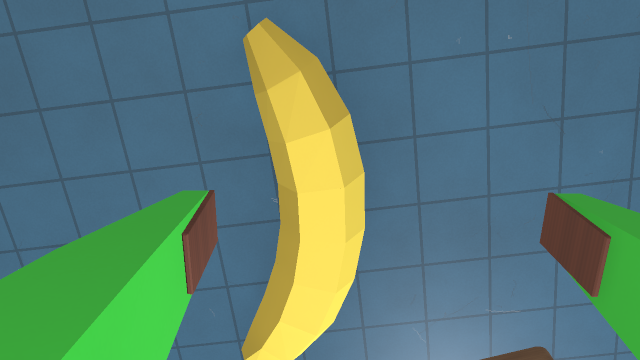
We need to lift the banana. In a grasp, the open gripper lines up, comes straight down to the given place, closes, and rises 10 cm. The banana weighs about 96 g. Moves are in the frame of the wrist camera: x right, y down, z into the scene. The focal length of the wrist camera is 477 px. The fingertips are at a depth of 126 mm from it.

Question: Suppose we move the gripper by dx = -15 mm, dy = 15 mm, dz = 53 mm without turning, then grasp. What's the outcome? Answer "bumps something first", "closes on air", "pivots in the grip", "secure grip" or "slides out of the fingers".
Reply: closes on air

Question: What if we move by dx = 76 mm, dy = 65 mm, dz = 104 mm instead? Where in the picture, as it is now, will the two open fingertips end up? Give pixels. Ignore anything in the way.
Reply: [421, 334] and [600, 335]

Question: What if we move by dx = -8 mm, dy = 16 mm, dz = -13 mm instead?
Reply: [168, 286] and [534, 289]

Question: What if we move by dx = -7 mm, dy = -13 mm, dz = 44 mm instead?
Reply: [222, 170] and [464, 171]

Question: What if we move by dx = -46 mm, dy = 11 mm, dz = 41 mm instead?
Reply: [111, 237] and [357, 239]
